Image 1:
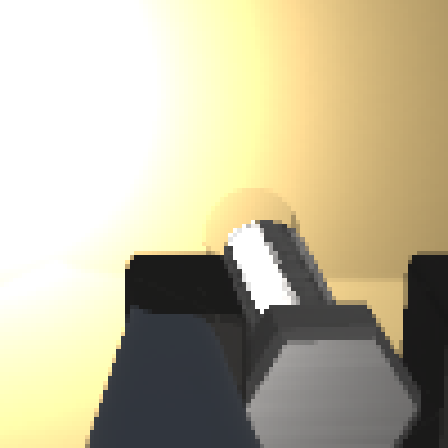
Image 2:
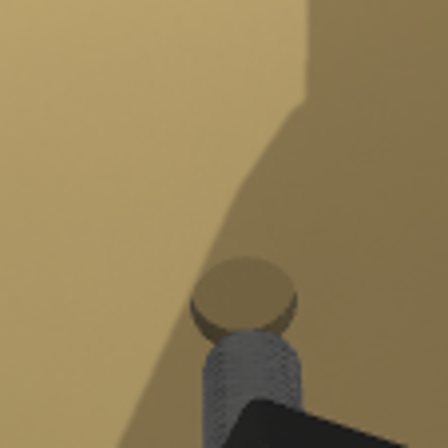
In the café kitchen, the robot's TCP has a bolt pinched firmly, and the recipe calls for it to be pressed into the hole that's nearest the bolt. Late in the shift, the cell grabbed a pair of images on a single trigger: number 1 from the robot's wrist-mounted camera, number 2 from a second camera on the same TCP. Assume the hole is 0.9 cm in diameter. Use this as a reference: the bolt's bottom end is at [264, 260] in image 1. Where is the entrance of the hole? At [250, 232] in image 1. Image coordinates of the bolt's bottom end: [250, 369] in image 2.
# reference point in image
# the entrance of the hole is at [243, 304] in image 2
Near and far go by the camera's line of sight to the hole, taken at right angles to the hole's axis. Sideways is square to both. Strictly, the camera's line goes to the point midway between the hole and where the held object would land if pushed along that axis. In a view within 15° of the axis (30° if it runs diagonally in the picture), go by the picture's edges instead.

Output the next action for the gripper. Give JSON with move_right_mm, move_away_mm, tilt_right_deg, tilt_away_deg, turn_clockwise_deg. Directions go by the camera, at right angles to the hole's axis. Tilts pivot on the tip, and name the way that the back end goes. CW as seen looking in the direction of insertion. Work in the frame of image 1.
{"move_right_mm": -0.2, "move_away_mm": 0.4, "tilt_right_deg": 0, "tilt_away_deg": 0, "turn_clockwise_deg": 0}
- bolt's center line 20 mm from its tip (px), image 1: [296, 334]
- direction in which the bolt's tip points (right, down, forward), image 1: [0.00, -0.30, 0.95]
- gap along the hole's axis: 10.1 mm
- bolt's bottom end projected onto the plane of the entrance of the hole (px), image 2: [248, 306]
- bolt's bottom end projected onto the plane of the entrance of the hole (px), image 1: [250, 228]
